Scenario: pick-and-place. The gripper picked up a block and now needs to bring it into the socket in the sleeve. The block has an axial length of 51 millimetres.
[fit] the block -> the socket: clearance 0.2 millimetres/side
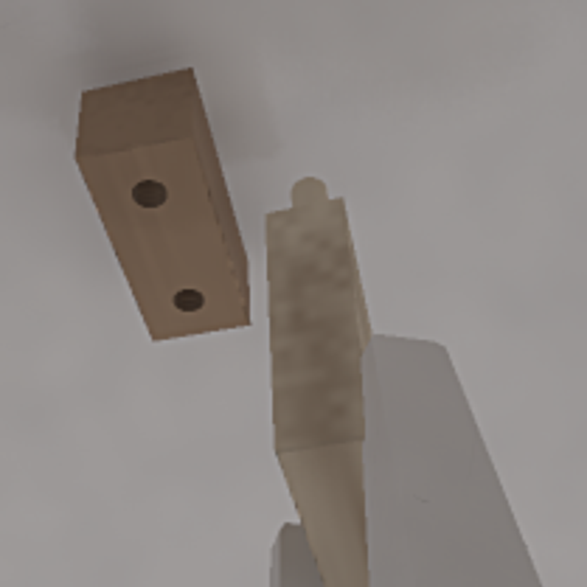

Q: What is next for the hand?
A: Tilt the block's back end 2° further from the camera, pivoting on its tip. Move the block 24 mm to the left and 9 mm further from the camera. Then slide it straight in.
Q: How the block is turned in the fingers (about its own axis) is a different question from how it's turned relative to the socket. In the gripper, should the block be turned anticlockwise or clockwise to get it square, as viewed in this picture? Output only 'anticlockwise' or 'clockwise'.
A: clockwise
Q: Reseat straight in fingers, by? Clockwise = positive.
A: +26°
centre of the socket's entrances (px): (170, 250)
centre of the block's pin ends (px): (324, 253)
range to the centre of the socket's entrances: 17.5 cm
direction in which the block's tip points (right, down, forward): [0.01, -0.79, 0.61]
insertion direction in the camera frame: [0.00, -0.82, 0.58]
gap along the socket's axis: 12 mm
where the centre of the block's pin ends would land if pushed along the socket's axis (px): (319, 200)
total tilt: 2°
